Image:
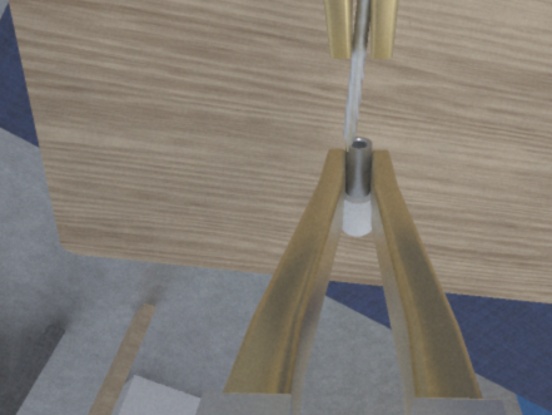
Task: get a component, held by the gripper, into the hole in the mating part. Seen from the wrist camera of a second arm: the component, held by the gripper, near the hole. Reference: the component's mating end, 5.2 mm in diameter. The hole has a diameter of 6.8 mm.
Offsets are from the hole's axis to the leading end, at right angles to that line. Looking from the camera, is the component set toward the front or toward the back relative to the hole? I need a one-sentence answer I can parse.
It is set toward the front.

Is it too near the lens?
Yes

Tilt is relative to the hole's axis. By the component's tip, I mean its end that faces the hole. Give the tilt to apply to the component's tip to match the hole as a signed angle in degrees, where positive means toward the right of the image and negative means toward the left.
+5°

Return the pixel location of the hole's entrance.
[359, 143]

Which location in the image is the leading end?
[347, 151]

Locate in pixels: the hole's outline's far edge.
[359, 139]

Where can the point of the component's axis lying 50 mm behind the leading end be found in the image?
[361, 26]

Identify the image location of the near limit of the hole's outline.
[359, 147]

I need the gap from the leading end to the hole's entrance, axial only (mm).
0.2 mm

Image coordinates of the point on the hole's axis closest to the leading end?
[359, 142]

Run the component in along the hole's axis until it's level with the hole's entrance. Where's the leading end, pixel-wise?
[347, 151]
